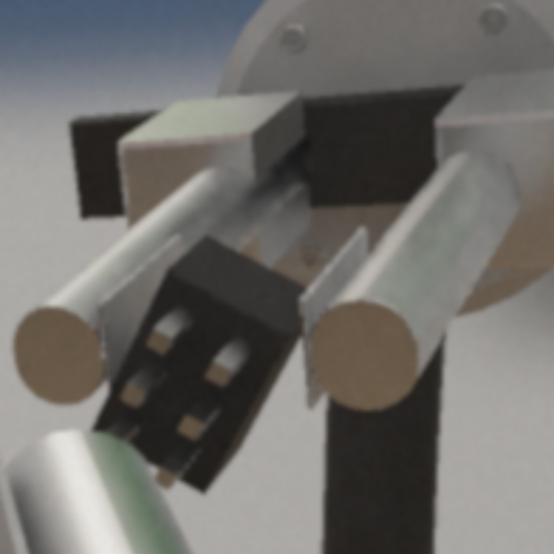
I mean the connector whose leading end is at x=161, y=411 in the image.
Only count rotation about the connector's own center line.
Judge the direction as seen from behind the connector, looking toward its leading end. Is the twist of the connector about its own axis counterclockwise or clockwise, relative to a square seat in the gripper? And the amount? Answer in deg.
31° counterclockwise
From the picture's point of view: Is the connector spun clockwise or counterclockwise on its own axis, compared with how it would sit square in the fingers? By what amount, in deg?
31° clockwise
